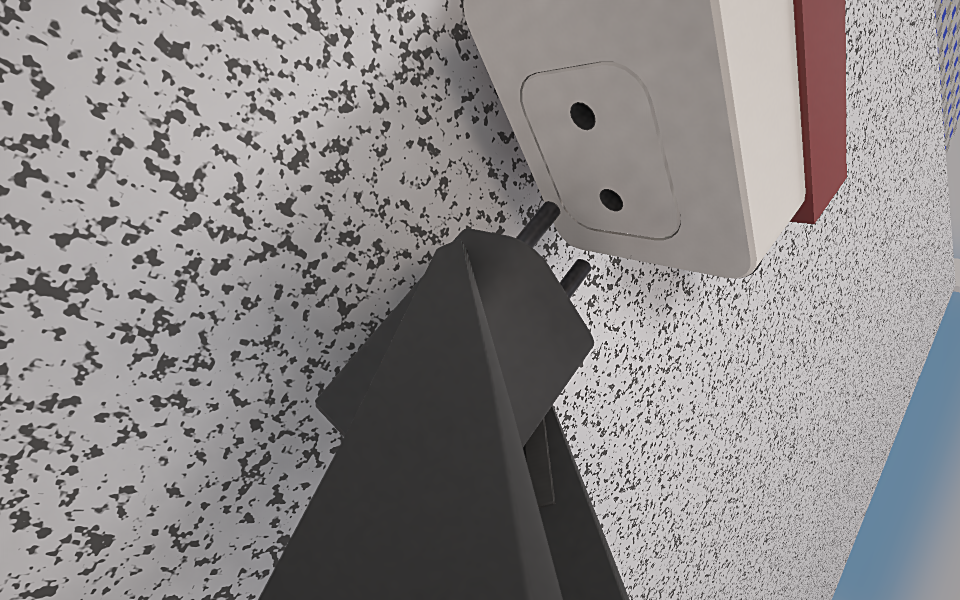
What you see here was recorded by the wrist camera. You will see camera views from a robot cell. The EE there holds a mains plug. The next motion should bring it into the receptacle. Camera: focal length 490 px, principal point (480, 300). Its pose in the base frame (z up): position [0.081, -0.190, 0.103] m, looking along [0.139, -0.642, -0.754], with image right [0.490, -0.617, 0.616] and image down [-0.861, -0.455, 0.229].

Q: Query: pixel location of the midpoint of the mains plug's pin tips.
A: (570, 236)

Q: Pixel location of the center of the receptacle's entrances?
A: (597, 160)

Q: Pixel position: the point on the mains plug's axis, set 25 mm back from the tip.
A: (507, 316)

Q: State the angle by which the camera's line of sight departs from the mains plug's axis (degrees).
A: 62°

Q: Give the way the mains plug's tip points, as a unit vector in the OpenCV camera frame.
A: [0.60, -0.75, 0.27]

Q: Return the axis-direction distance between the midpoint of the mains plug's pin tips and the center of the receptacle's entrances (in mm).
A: 3.2 mm

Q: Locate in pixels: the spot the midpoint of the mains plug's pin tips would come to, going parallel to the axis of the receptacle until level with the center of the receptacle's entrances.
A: (578, 228)

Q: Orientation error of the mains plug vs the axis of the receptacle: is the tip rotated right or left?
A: Left

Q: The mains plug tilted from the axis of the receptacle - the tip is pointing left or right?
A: Left

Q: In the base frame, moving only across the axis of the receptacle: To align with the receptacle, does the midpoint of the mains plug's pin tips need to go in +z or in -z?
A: +z

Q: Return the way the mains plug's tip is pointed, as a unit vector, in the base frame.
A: [0.98, -0.21, -0.01]

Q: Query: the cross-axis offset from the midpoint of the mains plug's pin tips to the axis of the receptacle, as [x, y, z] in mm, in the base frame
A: [6.0, 17.8, 12.8]

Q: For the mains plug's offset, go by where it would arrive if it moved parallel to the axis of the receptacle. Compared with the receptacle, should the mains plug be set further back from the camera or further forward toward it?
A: Further forward

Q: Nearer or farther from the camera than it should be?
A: farther

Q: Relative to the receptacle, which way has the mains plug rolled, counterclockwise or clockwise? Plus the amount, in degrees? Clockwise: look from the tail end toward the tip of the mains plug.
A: 0°

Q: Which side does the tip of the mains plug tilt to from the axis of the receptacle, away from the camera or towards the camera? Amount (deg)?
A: Towards, 4°

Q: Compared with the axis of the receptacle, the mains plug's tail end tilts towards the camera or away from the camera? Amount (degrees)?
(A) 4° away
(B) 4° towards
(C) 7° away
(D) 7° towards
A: A
